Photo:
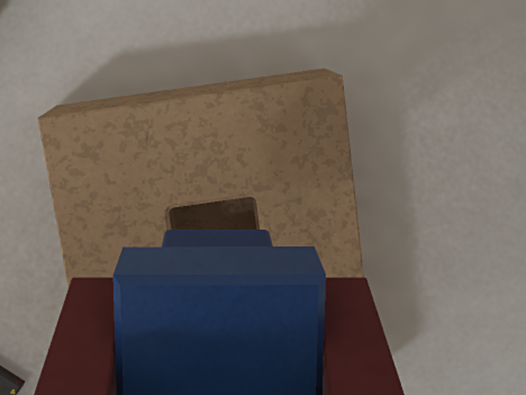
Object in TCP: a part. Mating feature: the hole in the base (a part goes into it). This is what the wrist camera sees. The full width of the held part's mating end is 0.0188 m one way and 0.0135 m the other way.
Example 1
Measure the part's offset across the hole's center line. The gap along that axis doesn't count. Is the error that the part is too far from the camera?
No

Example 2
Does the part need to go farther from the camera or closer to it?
Farther from the camera, by 3 mm.

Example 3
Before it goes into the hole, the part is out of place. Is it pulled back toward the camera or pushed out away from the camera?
Pulled back

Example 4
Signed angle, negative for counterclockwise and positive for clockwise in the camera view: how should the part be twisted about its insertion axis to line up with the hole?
-8°

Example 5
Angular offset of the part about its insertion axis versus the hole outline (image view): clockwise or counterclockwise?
clockwise

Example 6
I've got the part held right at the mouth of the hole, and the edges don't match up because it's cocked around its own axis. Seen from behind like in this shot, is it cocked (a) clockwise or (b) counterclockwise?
a
